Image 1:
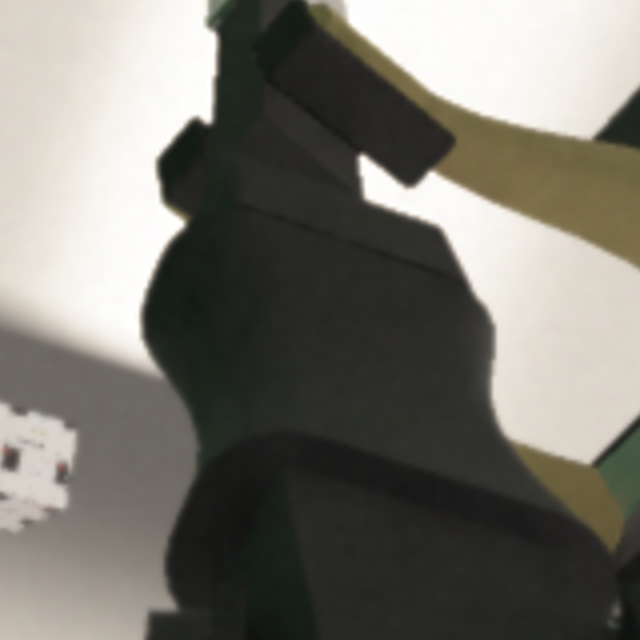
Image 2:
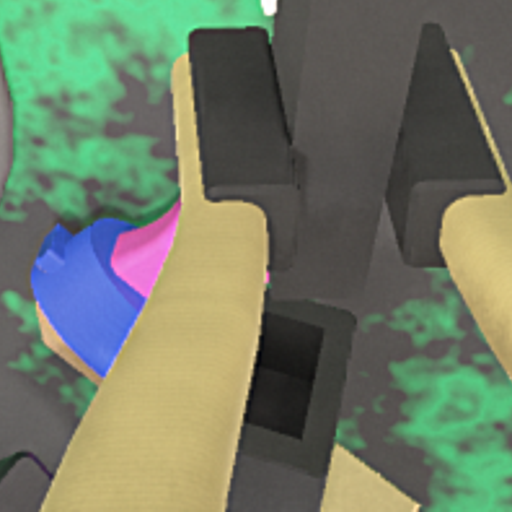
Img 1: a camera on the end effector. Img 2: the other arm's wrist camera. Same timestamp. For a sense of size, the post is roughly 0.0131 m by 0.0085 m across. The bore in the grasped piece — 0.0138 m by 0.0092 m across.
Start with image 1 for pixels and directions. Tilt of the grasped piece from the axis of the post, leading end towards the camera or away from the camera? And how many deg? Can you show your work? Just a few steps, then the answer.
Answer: If it were straight, the grasped piece would be seen about 19° from end-on
It's seen about 22° from end-on
Its tail end leans 22 - 19 = 3° away from the camera, so its leading end points towards the camera
=> Towards, 3°
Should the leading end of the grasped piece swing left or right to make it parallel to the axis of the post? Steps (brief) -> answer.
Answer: Leading end at (301, 272)
50 mm back along its center line: (390, 569)
If it were straight, that would be at (317, 544)
The difference has a component of 71.9 px right
At about 16.27 px/mm, that's 71.9 / 16.27 = 4.4 mm
Its tail end leans asin(4.4 / 50) = 5° that way, so its leading end points left
=> Right
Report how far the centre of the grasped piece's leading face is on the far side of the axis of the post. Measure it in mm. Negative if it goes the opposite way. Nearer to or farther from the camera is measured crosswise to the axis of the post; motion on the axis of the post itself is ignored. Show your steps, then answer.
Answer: Image 1: leading end at (301, 272), post at (286, 191)
Image 2: leading end at (273, 369), post at (307, 235)
Let g be the gap along the axis, d the offset away from image 1's camera, and s the offset to the right in image 1
s ≈ 0.9 mm
In image 1 it looks 6.7 mm out along the axis: 0.29 g + 0.96 d - 0.01 s = 6.7
In image 2 it looks 14.6 mm out along the axis: 0.54 g + 0.4 d + 0.74 s = 14.6
Solving: g = 26.6 mm, d = -1.0 mm
=> -1.0
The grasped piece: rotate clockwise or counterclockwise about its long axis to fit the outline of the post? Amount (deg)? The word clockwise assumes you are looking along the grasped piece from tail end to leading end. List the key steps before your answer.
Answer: Across its leading end, its midline runs from (187, 233) to (412, 310)
Matched to the post, that would run from (208, 199) to (390, 342)
So it's rolled about 19° counterclockwise
=> Clockwise, 19°
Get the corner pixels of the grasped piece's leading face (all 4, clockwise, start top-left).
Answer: (221, 146), (449, 226), (375, 390), (153, 318)
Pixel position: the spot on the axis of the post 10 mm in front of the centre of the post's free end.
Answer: (287, 224)
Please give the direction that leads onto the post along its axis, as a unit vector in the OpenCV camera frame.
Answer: [0.01, -0.45, 0.89]
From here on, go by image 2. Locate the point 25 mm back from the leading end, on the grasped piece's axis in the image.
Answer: (254, 489)
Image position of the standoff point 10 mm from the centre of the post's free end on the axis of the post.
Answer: (298, 290)
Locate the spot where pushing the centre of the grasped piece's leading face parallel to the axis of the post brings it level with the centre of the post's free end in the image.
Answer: (292, 235)
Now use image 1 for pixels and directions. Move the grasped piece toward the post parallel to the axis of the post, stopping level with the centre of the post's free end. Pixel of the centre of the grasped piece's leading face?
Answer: (295, 179)
